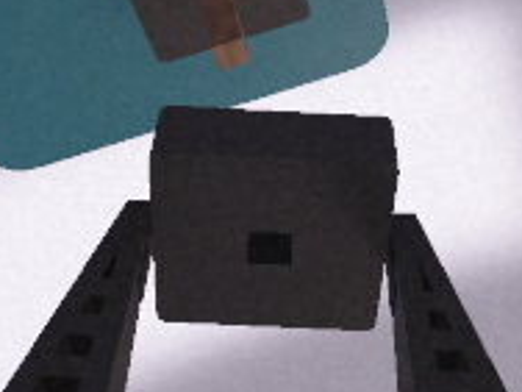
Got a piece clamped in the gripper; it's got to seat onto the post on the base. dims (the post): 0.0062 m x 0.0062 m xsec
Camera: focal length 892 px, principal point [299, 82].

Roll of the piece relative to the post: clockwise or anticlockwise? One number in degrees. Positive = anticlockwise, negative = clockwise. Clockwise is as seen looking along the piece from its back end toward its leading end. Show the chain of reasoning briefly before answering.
Across its leading end, its midline runs from [162, 192] to [381, 203]
Matched to the post, that would run from [168, 216] to [380, 178]
So it's rolled about 17° clockwise
Final answer: -17
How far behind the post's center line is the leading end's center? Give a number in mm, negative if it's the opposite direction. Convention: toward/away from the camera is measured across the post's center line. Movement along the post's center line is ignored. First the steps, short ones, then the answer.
Leading end at [272, 197], post at [230, 55]
Gap along the axis ≈ 35.5 mm
Pushed straight on, it lands at [239, 62]
Its miss has a component of 9.6 px away from the viewer
Scale that way ≈ 3.91 px/mm
Offset = 9.6 / 3.91 = 2.5 mm
Final answer: 2.5
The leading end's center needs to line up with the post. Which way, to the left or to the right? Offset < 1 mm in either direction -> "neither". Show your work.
Leading end at [272, 197], post at [230, 55]
Gap along the axis ≈ 35.5 mm
Pushed straight on, it lands at [239, 62]
Its miss has a component of 7.1 px to the right
Scale that way ≈ 5.13 px/mm
Offset = 7.1 / 5.13 = 1.4 mm
Final answer: left
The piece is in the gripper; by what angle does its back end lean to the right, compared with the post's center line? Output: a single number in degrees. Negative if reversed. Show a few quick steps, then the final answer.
Leading end at [272, 197]
10 mm back along its center line: [270, 240]
If it were straight, that would be at [283, 244]
The difference has a component of 12.2 px to the left
At about 6.32 px/mm, that's 12.2 / 6.32 = 1.9 mm
Its back end leans asin(1.9 / 10) = 11° that way, so its leading end points to the right
Final answer: -11
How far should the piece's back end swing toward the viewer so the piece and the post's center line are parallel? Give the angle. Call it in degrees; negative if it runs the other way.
-9
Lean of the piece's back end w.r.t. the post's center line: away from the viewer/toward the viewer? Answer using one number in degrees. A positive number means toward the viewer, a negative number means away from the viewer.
9
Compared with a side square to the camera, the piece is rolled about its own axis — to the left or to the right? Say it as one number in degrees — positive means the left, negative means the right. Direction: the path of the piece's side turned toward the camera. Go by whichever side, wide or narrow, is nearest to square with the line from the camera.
0
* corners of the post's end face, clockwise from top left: [210, 48], [241, 38], [250, 61], [220, 71]
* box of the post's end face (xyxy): [210, 38, 250, 71]
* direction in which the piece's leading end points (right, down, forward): [0.01, -0.57, 0.82]
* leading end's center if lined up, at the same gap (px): [262, 190]
